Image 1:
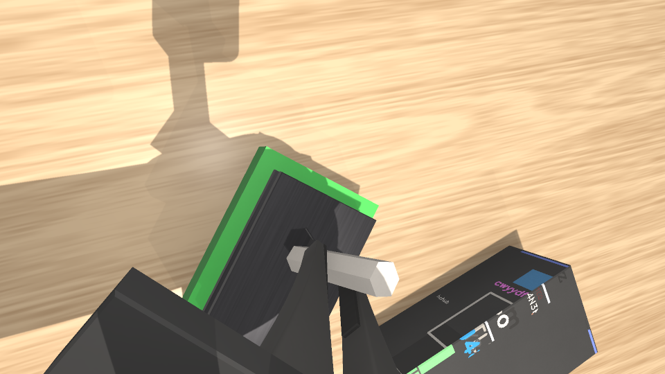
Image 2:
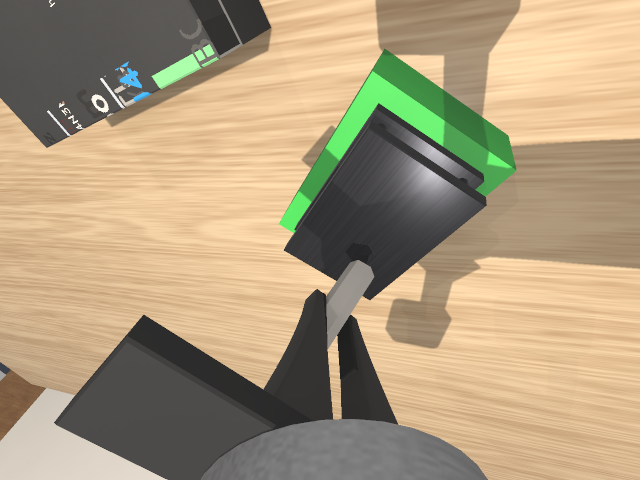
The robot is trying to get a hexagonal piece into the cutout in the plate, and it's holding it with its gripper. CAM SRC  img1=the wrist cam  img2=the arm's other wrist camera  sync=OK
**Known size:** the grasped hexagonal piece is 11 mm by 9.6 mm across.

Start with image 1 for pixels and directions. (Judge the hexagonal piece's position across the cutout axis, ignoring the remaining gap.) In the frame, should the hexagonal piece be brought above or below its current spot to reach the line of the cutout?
Above
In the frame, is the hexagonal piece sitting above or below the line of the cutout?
Below
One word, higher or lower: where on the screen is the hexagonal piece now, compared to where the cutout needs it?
lower
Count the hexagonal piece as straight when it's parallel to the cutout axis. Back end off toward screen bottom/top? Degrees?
Toward screen top, 7°
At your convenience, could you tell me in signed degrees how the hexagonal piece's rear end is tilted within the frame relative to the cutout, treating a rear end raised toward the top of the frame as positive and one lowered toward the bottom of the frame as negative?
+7°
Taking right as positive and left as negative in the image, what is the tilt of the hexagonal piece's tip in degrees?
-17°
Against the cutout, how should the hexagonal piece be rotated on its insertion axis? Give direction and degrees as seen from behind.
Anticlockwise 12°
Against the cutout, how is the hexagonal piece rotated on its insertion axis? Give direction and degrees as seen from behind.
Clockwise 12°
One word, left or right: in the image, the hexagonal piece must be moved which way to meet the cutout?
right
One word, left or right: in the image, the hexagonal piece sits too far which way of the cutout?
left
